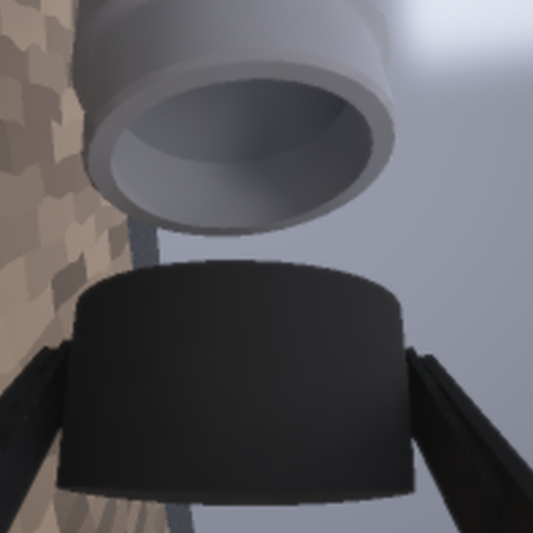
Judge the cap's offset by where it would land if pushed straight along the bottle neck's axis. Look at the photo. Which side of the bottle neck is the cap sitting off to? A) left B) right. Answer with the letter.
A
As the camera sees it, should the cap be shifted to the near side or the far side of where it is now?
the near side
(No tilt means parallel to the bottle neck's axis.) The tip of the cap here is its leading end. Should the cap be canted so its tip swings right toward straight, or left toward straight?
Left
